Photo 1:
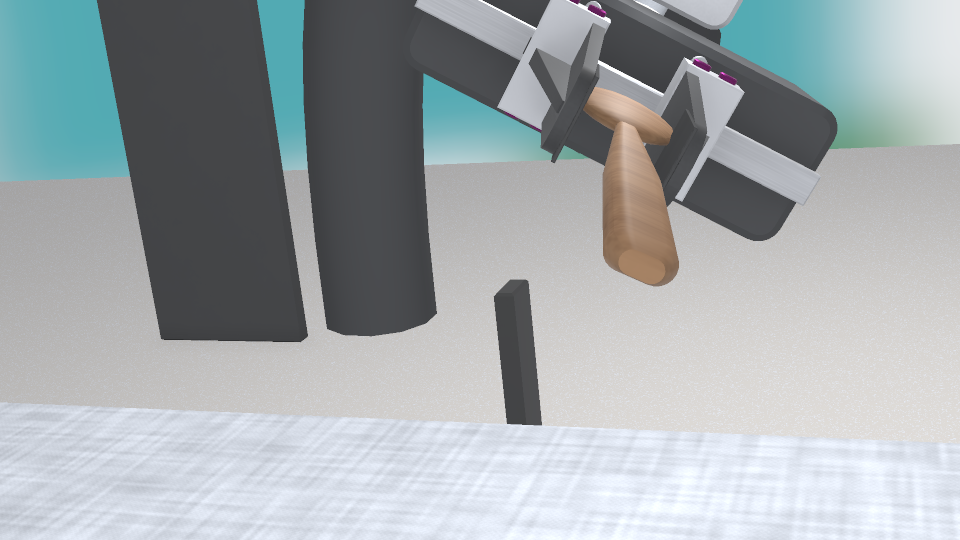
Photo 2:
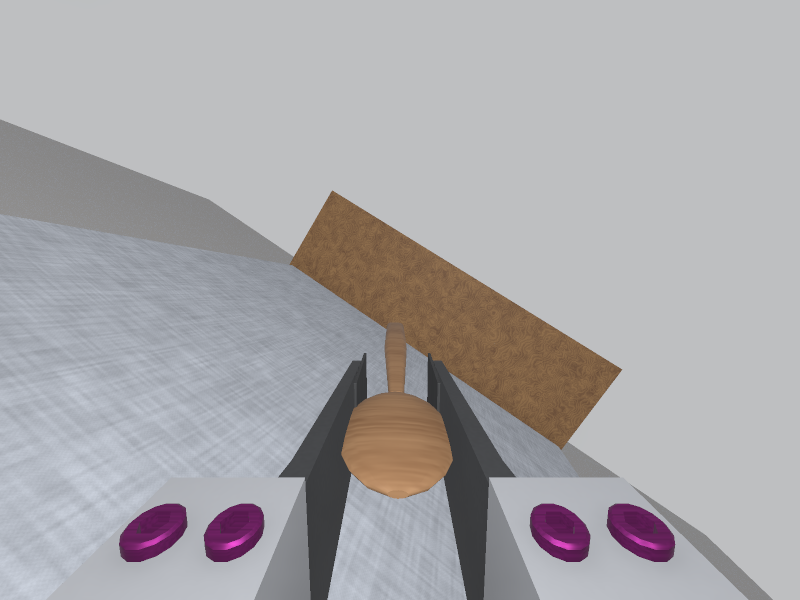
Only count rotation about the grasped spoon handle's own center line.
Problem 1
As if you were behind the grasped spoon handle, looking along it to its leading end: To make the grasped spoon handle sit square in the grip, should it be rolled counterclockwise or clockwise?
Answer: Counterclockwise
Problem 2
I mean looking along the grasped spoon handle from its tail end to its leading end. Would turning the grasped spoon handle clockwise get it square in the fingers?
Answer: No
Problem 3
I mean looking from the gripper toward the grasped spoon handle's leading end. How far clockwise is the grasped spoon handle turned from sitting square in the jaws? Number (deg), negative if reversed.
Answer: 3
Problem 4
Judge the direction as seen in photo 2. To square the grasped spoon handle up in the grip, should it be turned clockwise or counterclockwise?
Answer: Counterclockwise
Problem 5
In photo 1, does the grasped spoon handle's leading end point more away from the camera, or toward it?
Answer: Toward
